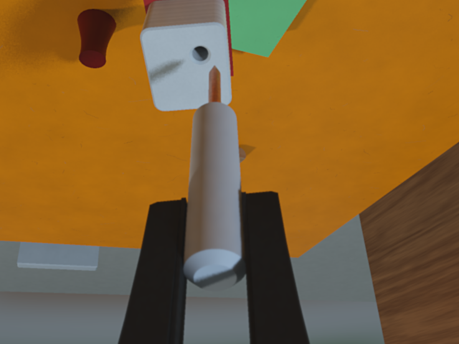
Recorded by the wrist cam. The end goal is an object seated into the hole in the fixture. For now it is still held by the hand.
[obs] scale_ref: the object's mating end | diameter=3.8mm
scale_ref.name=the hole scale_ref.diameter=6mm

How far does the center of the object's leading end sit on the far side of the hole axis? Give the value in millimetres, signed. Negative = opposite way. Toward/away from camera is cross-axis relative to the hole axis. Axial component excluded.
-4
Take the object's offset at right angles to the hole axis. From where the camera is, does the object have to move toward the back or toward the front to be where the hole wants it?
back
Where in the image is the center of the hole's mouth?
(200, 54)
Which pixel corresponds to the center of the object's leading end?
(214, 66)
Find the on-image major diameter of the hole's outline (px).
17 px
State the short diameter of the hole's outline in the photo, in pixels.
15 px
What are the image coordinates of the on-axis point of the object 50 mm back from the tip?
(214, 160)
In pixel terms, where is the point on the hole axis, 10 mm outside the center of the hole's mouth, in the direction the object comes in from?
(199, 67)
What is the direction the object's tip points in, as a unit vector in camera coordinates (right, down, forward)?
[-0.03, -0.63, 0.78]
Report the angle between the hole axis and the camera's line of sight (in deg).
26°
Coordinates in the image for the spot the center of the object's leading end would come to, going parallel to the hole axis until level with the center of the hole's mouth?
(214, 45)
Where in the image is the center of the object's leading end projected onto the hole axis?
(198, 76)
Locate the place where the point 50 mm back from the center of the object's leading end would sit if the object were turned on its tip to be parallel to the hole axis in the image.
(214, 160)
